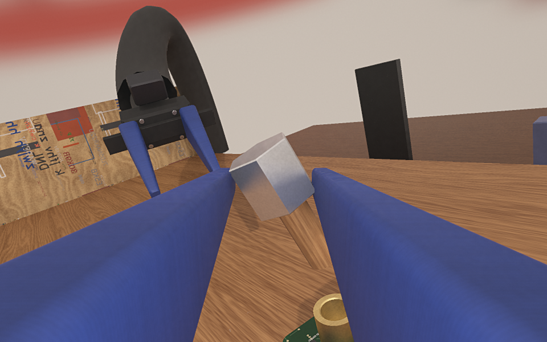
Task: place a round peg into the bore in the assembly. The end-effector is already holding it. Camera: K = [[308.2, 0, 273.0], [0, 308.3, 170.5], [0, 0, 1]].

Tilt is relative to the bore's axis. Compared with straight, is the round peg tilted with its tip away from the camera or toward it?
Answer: It's tilted with its tip away from the camera.
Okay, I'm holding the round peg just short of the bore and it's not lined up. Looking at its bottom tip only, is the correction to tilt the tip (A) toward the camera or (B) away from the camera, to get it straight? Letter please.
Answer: A
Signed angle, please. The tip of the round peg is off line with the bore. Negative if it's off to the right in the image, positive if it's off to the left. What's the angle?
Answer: -17°
